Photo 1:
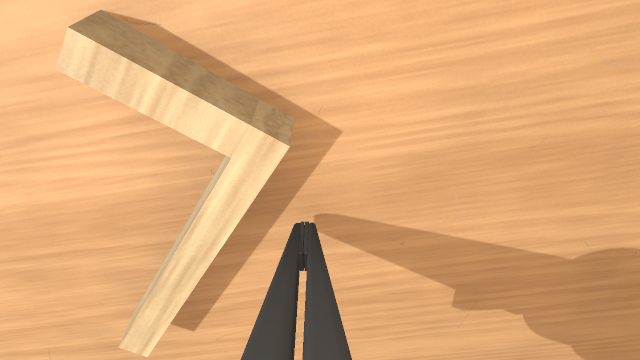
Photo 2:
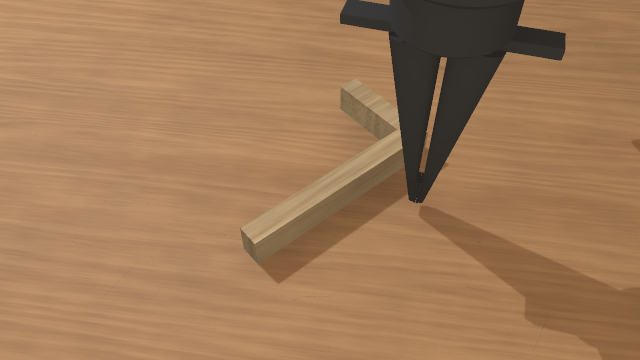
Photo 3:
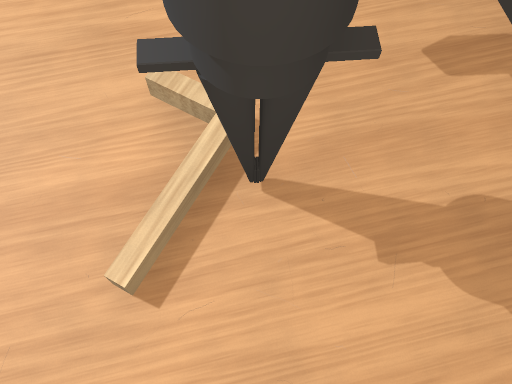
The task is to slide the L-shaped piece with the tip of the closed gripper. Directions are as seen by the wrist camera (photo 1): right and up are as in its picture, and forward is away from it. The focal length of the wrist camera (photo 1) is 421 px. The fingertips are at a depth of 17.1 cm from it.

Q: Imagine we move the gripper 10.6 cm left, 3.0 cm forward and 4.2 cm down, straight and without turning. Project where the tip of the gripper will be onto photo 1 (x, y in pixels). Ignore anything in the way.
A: (85, 310)

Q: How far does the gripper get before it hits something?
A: About 3.7 cm
